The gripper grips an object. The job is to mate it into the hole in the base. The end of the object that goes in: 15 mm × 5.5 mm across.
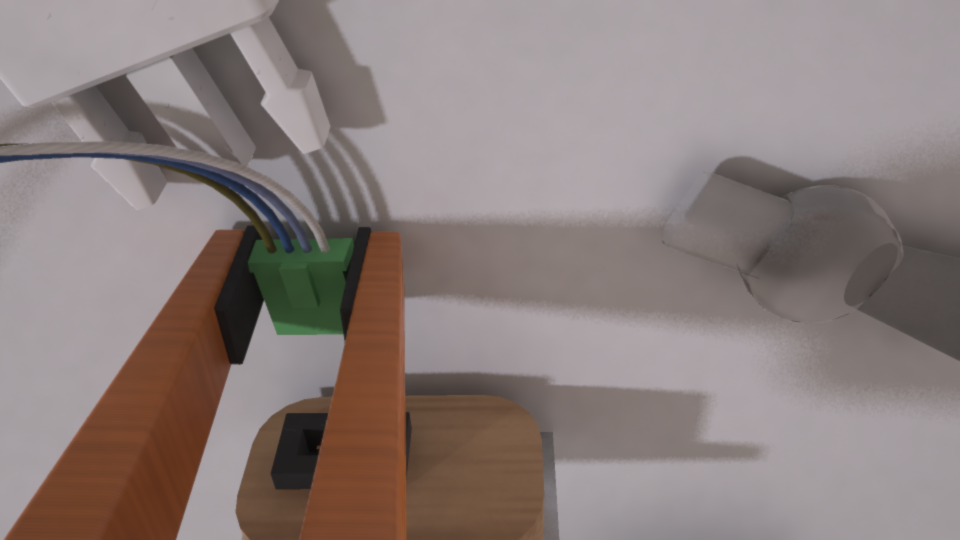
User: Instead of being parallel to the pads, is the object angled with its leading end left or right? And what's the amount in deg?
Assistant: 6 degrees right
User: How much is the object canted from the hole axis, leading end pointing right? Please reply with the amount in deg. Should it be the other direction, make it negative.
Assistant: +4
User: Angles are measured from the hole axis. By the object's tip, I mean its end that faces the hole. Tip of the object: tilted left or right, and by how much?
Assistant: Right by 4°
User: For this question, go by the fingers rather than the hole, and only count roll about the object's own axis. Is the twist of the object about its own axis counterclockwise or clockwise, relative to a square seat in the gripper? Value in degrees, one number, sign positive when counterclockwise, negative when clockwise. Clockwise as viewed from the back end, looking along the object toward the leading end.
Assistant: -5
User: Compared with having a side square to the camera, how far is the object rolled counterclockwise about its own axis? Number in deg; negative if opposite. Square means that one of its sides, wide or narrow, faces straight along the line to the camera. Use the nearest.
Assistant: -26
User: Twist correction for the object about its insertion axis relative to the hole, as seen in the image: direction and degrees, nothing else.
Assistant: counterclockwise 5°
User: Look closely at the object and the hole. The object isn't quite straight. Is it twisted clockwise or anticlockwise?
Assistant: clockwise
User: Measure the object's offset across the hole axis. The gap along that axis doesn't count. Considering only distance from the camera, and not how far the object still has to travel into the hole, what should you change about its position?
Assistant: Move it closer to the camera
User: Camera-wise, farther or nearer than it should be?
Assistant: Farther
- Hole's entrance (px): (342, 441)
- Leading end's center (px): (322, 324)
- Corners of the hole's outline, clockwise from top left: (302, 429), (386, 428), (382, 454), (296, 455)
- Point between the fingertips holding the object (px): (313, 253)
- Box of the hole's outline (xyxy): [296, 428, 386, 455]
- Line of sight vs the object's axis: 49 degrees
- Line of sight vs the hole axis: 40 degrees
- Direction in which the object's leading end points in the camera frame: [0.11, 0.76, 0.64]
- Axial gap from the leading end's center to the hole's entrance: 19.5 mm
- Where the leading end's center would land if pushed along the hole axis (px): (339, 399)
